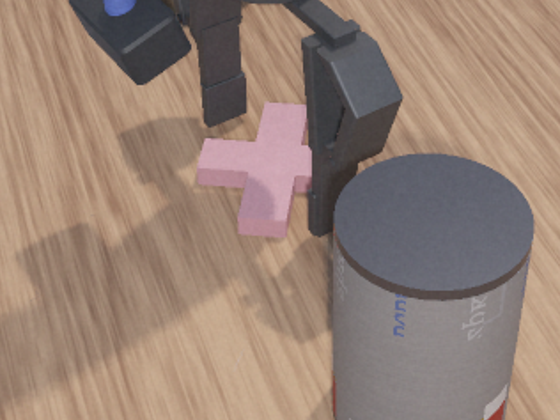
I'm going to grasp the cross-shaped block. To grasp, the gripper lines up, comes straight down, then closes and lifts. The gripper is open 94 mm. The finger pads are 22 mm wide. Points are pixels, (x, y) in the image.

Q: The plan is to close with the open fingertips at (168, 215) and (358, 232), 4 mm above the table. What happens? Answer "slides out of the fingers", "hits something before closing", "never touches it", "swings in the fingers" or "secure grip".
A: secure grip
